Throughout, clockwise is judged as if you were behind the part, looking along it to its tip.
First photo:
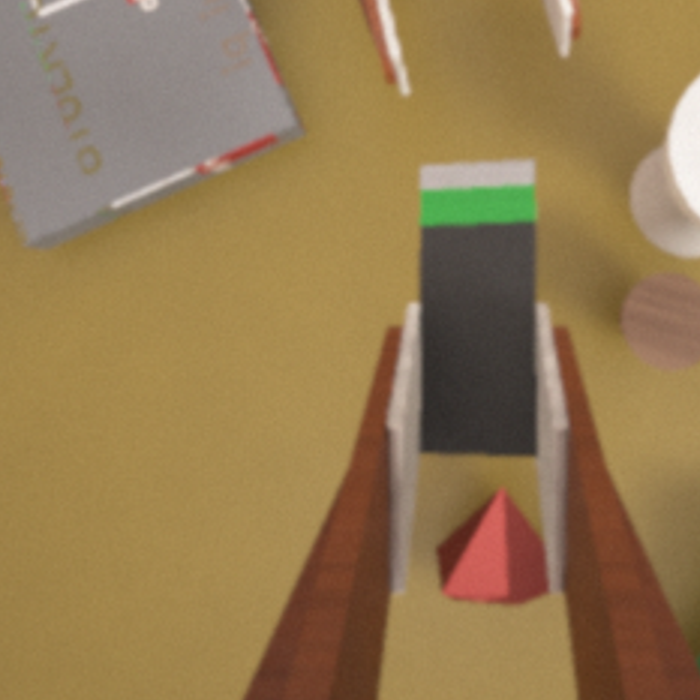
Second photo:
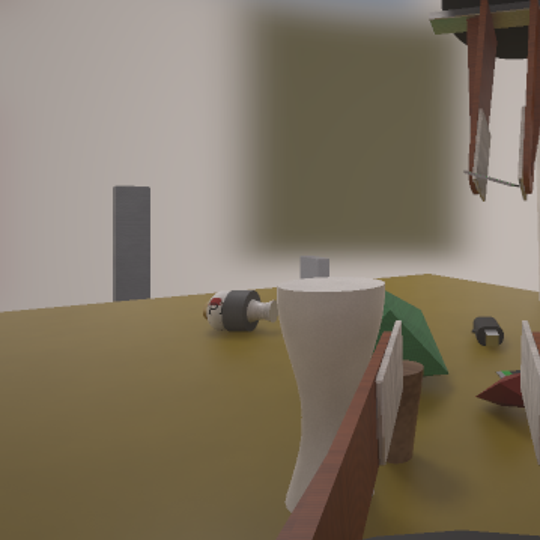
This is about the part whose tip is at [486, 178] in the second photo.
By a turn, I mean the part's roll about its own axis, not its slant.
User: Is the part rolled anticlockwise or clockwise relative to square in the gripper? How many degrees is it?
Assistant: 17° anticlockwise
